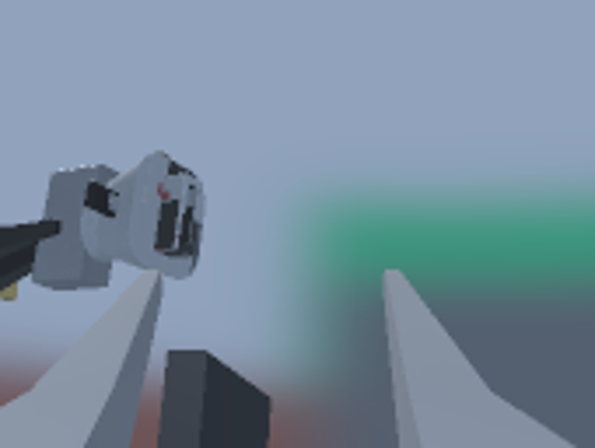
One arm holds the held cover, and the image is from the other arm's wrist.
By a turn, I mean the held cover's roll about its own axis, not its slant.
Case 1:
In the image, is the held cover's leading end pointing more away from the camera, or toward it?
Toward

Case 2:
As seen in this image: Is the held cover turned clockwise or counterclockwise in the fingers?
Clockwise

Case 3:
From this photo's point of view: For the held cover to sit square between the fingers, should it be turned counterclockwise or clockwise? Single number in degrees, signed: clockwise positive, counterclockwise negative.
-10
